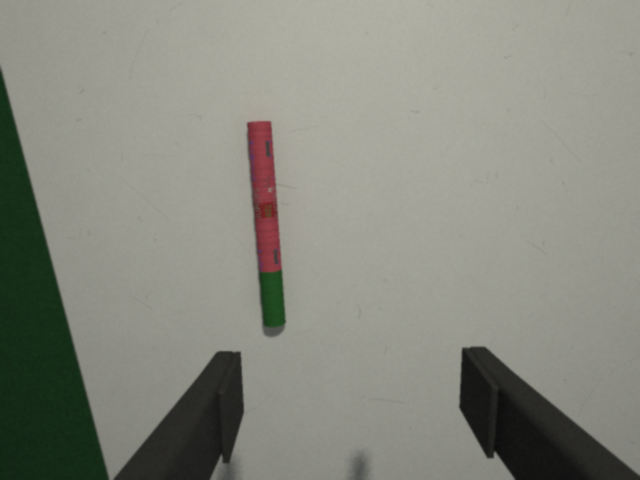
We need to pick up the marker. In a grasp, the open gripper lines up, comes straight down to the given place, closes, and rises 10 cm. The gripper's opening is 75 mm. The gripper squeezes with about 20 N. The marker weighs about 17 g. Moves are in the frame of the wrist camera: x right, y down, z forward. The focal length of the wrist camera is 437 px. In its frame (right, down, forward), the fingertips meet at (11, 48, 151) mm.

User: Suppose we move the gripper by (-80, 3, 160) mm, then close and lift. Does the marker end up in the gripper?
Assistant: No

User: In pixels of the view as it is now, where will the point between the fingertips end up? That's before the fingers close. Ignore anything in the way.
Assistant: (222, 312)

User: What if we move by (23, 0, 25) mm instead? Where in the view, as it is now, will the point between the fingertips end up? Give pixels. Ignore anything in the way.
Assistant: (404, 358)

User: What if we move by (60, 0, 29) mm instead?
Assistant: (493, 357)

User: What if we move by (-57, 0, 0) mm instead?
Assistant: (186, 379)

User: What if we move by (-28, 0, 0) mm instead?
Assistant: (269, 379)

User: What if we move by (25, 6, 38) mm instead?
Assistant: (403, 366)

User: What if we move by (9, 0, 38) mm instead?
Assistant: (367, 351)
